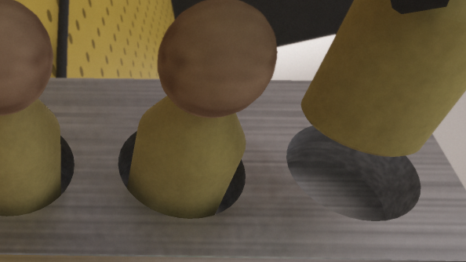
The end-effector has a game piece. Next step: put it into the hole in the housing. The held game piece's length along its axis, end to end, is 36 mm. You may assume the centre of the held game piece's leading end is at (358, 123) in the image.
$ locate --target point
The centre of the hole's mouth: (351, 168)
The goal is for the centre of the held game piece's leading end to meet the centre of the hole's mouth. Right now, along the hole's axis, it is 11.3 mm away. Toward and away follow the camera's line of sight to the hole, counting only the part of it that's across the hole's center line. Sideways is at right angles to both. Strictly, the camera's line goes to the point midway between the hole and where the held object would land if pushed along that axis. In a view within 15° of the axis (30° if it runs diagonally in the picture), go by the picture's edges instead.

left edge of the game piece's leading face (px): (306, 101)
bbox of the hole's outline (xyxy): [286, 123, 420, 220]
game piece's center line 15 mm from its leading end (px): (430, 10)
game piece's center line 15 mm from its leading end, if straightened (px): (430, 23)
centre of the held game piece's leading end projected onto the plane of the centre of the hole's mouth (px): (320, 176)

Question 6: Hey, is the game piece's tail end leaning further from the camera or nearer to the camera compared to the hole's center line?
further

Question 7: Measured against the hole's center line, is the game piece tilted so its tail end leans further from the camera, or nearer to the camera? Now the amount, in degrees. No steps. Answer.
further, 12.9°

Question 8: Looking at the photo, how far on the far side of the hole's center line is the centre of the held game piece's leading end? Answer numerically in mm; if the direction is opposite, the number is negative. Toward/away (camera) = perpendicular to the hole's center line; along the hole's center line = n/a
-5

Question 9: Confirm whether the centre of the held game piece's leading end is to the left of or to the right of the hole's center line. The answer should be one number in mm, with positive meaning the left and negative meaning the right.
3

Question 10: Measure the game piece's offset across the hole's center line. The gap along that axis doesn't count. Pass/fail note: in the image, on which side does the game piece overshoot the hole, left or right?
Left
